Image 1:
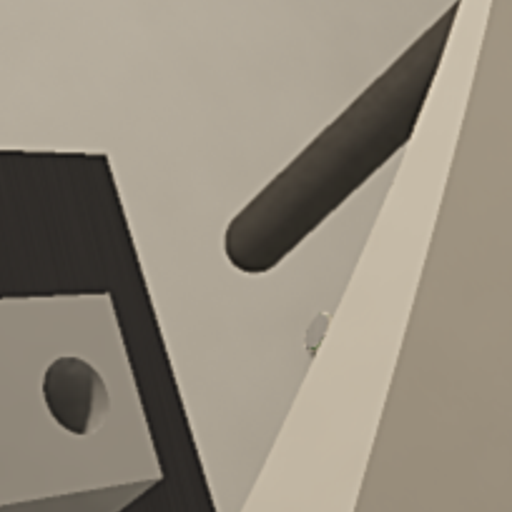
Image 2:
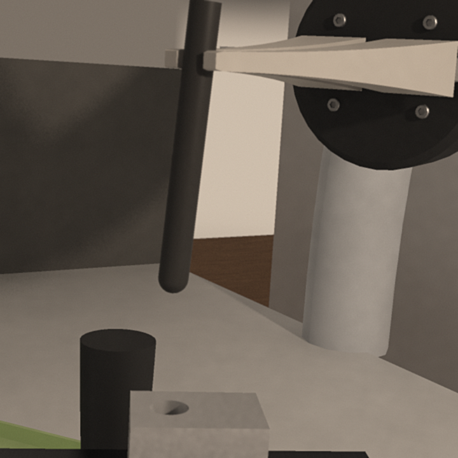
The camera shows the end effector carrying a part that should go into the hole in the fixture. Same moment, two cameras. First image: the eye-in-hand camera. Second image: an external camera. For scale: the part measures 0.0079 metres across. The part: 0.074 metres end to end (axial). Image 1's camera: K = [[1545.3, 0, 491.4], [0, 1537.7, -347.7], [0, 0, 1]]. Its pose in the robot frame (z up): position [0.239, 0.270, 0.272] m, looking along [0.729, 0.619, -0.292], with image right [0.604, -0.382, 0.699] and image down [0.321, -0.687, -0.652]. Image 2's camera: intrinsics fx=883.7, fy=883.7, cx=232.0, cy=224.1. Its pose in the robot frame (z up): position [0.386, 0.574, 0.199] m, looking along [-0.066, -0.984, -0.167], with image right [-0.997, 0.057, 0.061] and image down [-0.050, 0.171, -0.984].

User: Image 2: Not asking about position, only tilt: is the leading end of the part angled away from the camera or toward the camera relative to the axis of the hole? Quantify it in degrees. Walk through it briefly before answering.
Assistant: If it were straight, the part would be seen about 76° from end-on
It's seen about 74° from end-on
Its tail end leans 76 - 74 = 2° toward the camera, so its leading end points away from the camera
So: away, 2°
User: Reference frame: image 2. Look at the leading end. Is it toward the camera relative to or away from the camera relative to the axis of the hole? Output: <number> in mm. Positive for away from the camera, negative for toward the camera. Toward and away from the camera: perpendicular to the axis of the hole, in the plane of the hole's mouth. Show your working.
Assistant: Image 2: leading end at [171, 292], hole at [169, 407]
Image 1: leading end at [237, 257], hole at [76, 395]
Let g be the gap along the axis, d the offset away from image 2's camera, and s the offset to the right in image 2
s ≈ -0.9 mm
In image 2 it looks 29.2 mm out along the axis: 0.93 g + 0.37 d = 29.2
In image 1 it looks -0.5 mm across the axis (down is positive): 0.88 d - 0.48 s = -0.5
Solving: g = 31.8 mm, d = -1.1 mm
So: -1.1
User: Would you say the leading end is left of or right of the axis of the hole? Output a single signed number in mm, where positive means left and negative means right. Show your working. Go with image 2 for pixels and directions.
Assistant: Leading end at [171, 292], hole at [169, 407]
Gap along the axis ≈ 31.9 mm
Pushed straight in, it lands at [165, 408]
Its miss has a component of 3.5 px left
Scale that way ≈ 3.76 px/mm
Offset = 3.5 / 3.76 = 0.9 mm
So: +0.9
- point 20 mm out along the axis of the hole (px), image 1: [174, 315]
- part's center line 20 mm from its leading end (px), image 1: [335, 164]
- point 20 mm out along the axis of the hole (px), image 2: [173, 335]
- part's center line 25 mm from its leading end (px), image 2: [182, 198]
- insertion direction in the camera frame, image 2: [-0.06, 0.98, 0.17]
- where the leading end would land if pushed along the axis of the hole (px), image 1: [80, 386]
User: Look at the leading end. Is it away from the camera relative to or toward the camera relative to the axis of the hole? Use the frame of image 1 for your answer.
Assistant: away
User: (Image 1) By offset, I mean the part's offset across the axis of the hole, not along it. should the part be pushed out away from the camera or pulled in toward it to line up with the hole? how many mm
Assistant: pulled in toward the camera, 1.4 mm
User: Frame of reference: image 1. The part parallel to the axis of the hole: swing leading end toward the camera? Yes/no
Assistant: yes
